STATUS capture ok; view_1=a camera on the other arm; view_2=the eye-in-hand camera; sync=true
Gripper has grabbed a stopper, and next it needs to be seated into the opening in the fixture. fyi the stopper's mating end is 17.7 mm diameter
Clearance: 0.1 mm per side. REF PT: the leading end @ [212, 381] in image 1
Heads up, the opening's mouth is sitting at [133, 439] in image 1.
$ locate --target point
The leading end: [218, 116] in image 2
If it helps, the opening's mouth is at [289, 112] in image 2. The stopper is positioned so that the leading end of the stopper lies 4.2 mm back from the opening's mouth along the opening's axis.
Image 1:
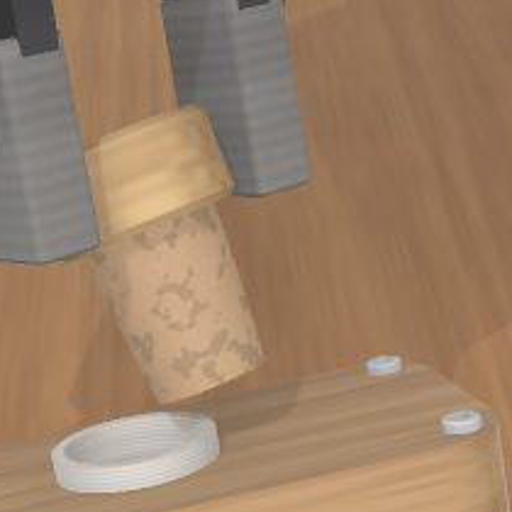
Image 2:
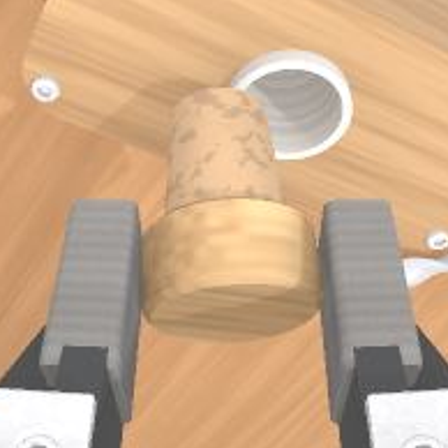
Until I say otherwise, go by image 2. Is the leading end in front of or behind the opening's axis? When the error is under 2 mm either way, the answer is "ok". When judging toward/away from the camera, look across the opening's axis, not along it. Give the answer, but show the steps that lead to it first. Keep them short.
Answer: Image 2: leading end at [218, 116], opening at [289, 112]
Image 1: leading end at [212, 381], opening at [133, 439]
Let g be the gap along the axis, d the offset away from image 2's camera, and s the offset to the right in image 2
s ≈ -11.7 mm
In image 2 it looks -0.6 mm out along the axis: 0.63 g + 0.78 d + 0.06 s = -0.6
In image 1 it looks 5.3 mm out along the axis: 0.96 g + 0.23 d - 0.17 s = 5.3
Solving: g = 4.2 mm, d = -3.3 mm
Answer: In front
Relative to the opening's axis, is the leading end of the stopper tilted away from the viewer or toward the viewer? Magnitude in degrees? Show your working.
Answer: If it were straight, the stopper would be seen about 39° from end-on
It's seen about 54° from end-on
Its tail end leans 54 - 39 = 15° away from the viewer, so its leading end points toward the viewer
Answer: Toward, 15°
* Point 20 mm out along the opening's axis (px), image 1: [103, 287]
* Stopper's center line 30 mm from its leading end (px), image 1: [122, 165]
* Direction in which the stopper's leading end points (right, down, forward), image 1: [0.38, 0.92, 0.08]
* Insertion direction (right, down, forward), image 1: [0.17, 0.96, 0.24]
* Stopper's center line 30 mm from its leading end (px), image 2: [232, 292]
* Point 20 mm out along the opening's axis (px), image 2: [298, 198]
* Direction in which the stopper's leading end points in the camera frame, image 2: [-0.08, -0.81, 0.58]
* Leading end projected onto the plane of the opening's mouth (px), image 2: [218, 100]
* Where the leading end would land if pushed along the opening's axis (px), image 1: [217, 412]
